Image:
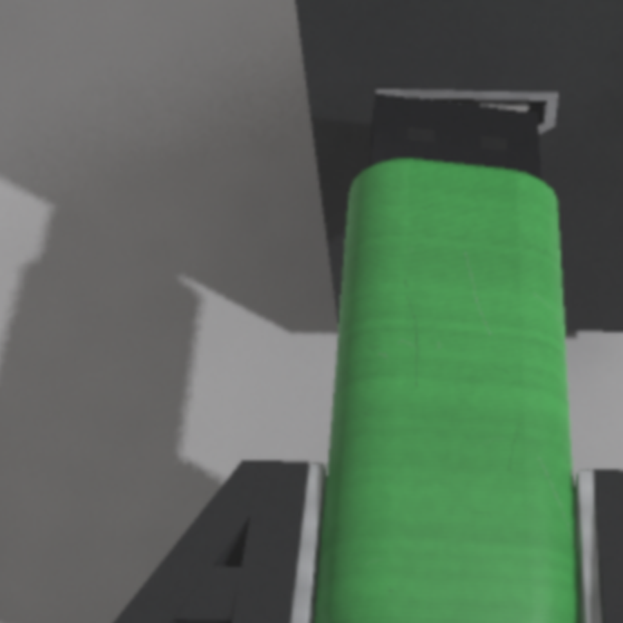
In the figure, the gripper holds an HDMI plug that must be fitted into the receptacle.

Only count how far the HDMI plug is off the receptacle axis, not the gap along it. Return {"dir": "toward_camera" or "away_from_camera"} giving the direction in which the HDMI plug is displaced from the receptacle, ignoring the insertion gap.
{"dir": "toward_camera"}

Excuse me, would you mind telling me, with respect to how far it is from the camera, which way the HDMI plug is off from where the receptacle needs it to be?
Too near the camera

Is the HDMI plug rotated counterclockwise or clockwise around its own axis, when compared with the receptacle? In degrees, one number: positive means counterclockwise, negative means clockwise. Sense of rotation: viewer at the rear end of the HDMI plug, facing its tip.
-9

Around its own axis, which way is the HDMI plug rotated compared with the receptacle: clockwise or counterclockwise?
Clockwise

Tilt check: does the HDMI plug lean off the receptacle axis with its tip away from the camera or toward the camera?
Toward
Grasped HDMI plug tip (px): [453, 118]
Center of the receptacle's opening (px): [466, 116]
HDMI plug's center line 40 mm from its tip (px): [448, 578]
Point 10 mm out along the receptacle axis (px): [465, 201]
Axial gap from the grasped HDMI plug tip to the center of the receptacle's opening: 4 mm
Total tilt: 2°
